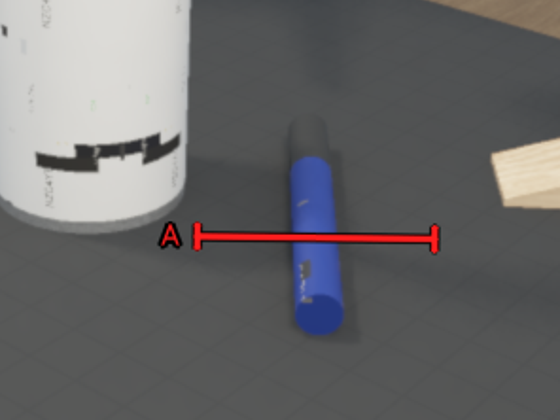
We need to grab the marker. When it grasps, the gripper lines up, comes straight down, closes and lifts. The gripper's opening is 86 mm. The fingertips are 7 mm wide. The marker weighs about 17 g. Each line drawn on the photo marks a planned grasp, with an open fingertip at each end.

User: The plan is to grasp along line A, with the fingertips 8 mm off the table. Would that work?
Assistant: Yes.
